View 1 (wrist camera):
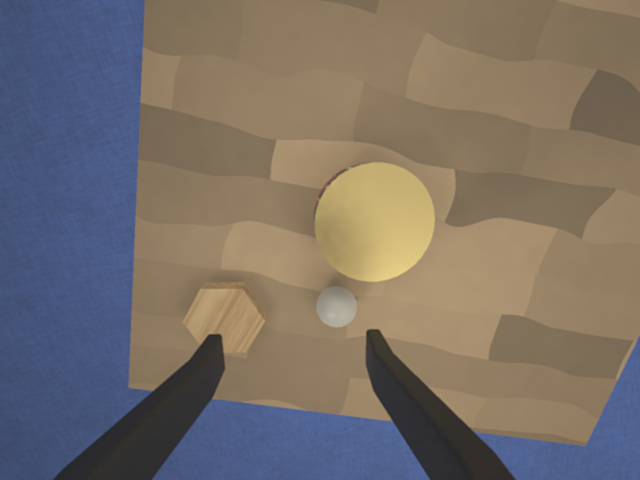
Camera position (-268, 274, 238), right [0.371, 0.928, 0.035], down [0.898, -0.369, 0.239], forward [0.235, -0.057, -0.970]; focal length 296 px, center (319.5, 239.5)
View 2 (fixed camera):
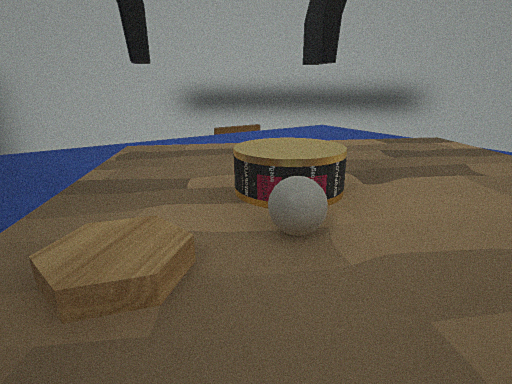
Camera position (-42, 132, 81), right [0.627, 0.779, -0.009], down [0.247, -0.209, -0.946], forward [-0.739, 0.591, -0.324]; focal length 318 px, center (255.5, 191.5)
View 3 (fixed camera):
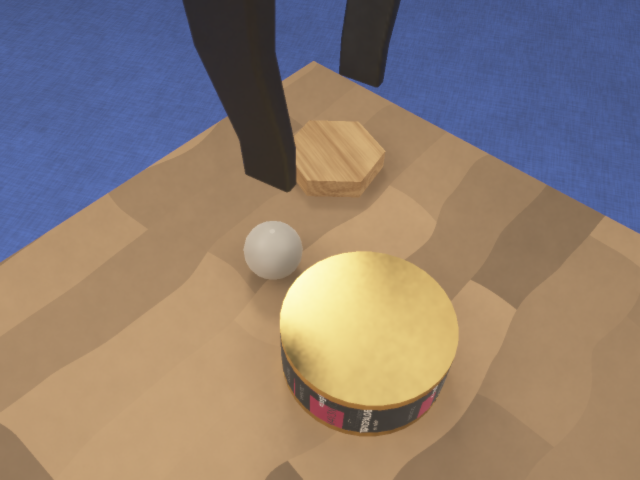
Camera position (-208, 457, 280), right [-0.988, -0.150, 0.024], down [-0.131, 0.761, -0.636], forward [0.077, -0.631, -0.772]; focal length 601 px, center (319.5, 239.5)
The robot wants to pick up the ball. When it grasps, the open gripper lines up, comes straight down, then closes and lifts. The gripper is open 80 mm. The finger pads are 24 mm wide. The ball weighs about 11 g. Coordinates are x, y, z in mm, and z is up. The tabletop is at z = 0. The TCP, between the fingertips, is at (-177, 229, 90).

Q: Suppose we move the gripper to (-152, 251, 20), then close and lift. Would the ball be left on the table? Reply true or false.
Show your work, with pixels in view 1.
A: Open fingertips: (286, 314) and (385, 312)
Their height above the table: 20 mm
Way in: clear.
The fingers overlap it by 13 mm from their tips.
Width at the pads: 31 mm
Once gripped, the pads press on it about 10° from head-on.
Weight: about 11 g
Center of mass: (336, 306), 4 mm horizontally from the middle of where it's gripped
The pads can hold that.
Answer: false
